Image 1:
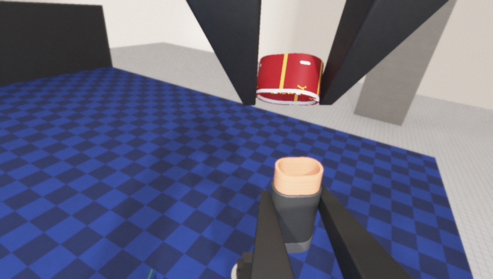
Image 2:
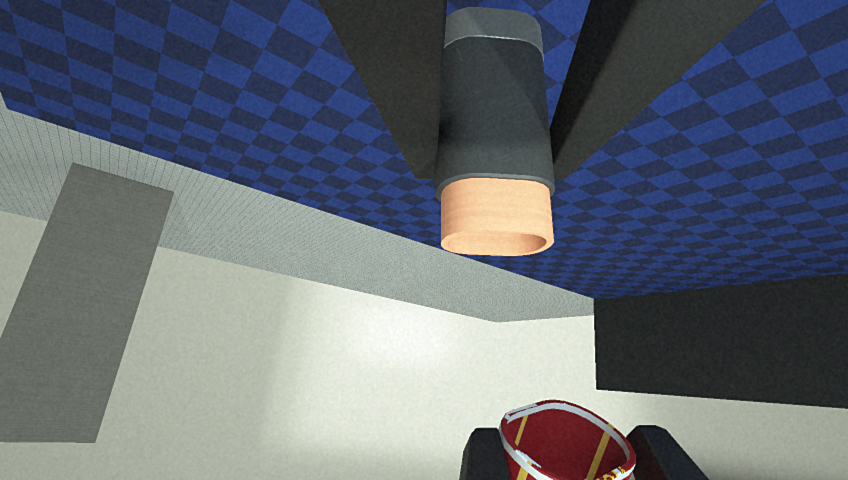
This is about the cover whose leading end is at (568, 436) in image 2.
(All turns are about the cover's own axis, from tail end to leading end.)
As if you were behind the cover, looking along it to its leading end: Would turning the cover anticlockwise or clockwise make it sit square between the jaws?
anticlockwise
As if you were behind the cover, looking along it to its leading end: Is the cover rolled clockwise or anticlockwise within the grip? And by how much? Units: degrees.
29° clockwise
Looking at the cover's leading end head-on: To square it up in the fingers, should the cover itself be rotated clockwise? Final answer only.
yes
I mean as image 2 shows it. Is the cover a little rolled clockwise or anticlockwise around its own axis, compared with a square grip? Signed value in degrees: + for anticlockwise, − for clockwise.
29
